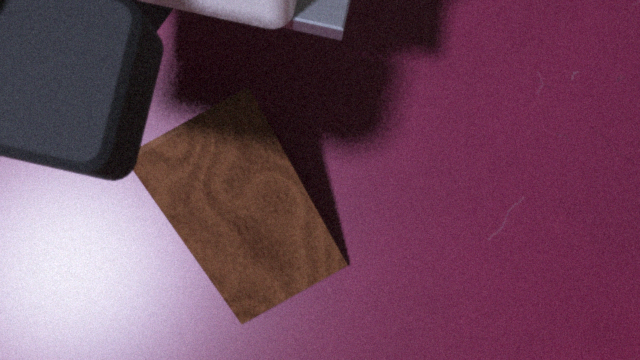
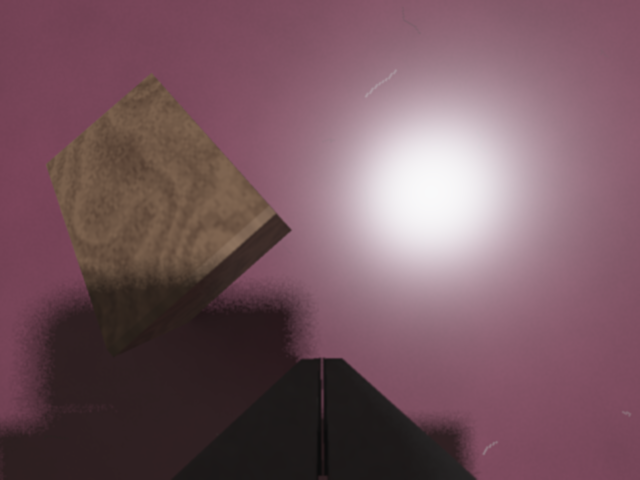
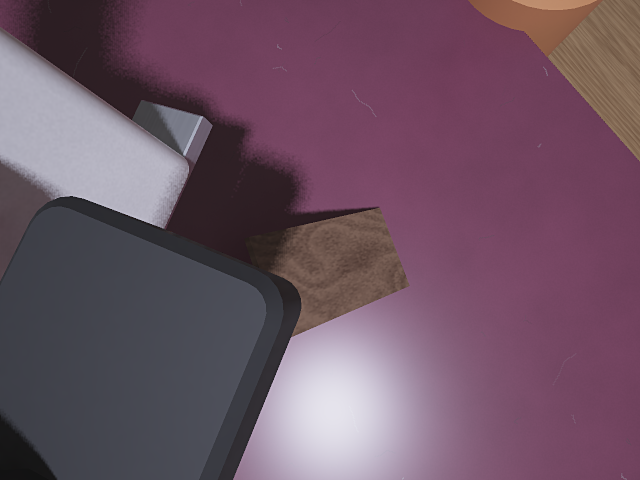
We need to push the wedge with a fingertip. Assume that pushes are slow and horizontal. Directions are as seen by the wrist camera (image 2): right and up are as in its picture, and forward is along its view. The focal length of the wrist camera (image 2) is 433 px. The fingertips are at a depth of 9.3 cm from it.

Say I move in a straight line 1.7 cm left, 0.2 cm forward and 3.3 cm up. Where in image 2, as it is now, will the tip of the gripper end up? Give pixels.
(242, 224)

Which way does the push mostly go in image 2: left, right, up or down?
up

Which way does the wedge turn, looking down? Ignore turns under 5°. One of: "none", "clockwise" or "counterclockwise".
counterclockwise

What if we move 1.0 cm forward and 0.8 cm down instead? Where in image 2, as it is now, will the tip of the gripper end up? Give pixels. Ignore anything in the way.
(321, 396)
